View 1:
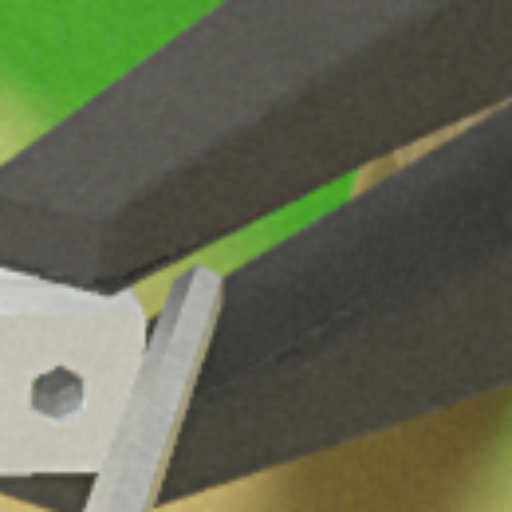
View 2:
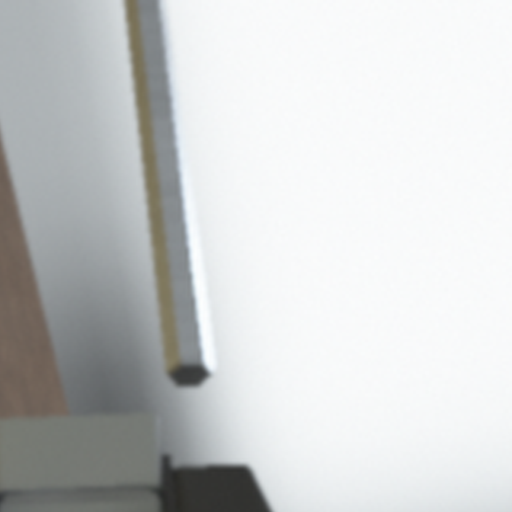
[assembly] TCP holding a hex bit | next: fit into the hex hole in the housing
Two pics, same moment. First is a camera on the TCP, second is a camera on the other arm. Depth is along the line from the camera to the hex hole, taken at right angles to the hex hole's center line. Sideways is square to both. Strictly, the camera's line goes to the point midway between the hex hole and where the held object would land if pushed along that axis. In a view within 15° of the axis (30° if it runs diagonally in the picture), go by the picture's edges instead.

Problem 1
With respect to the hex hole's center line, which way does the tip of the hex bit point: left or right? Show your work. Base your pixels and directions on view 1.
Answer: Tip at (199, 288)
30 mm back along its center line: (123, 497)
If it were straight, that would be at (307, 488)
The difference has a component of 172.3 px left
At about 18.76 px/mm, that's 172.3 / 18.76 = 9.2 mm
Its rear end leans asin(9.2 / 30) = 18° that way, so its tip points right
So: Right
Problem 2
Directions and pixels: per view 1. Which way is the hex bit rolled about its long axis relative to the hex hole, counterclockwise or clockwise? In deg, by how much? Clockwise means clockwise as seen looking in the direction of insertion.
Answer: Counterclockwise, 6°
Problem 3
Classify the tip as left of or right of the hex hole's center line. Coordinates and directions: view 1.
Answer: Right
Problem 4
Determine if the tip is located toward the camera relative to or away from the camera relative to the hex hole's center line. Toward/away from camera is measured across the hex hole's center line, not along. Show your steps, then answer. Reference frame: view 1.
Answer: View 1: tip at (199, 288), hex hole at (58, 394)
View 2: tip at (190, 375), hex hole at (76, 437)
Let g be the gap along the axis, d the offset away from view 1's camera, and s the offset to the right in view 1
s ≈ 11.2 mm
In view 1 it looks -3.4 mm out along the axis: 0.43 g + 0.9 d - 0.08 s = -3.4
In view 2 it looks 4.0 mm out along the axis: 0.96 g + 0.12 d + 0.25 s = 4.0
Solving: g = 1.7 mm, d = -3.6 mm
So: Toward
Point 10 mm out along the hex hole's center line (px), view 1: (81, 457)
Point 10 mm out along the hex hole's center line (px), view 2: (71, 308)
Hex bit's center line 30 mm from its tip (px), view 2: (152, 65)
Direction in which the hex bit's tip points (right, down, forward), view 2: [0.08, 0.81, -0.58]
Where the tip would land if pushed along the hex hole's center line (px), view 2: (192, 399)
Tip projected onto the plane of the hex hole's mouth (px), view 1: (194, 278)
